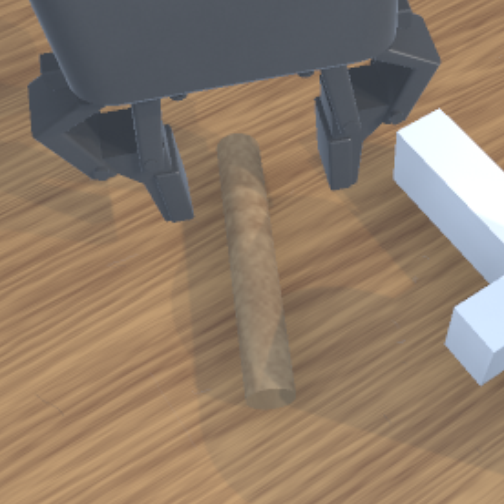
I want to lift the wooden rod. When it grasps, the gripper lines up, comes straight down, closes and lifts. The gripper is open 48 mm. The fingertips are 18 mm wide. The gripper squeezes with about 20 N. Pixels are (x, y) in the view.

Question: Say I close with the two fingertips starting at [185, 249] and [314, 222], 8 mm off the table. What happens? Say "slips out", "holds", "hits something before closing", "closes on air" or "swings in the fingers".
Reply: holds
